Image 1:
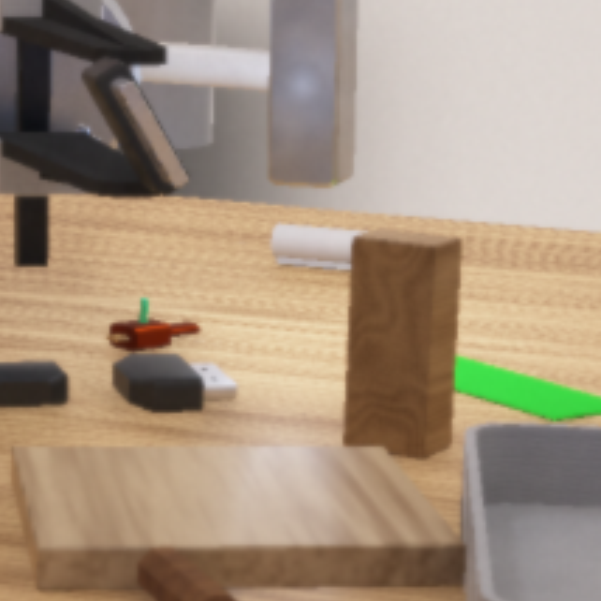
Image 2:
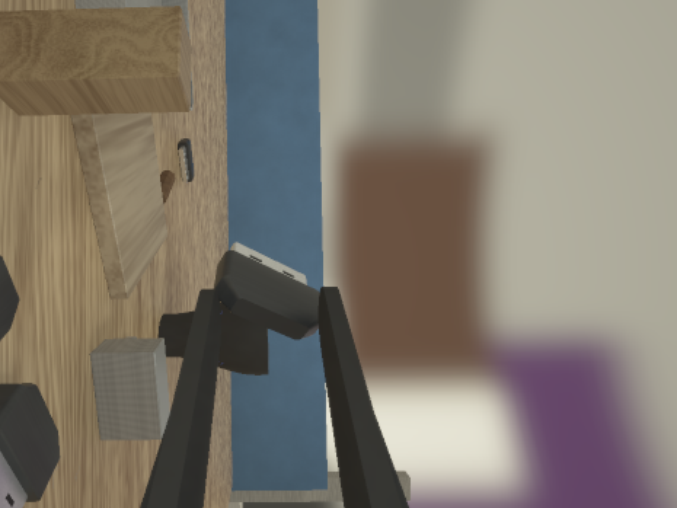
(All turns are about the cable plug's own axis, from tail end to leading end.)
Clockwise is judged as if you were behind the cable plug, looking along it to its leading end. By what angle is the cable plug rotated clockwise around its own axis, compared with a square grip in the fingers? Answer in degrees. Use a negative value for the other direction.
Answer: 32
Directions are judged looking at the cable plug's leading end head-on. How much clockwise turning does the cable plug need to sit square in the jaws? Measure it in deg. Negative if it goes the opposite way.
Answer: 32
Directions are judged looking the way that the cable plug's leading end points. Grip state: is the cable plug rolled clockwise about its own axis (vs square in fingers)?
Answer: Yes
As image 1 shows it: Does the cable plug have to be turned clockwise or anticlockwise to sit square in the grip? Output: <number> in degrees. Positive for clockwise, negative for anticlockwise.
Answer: 32
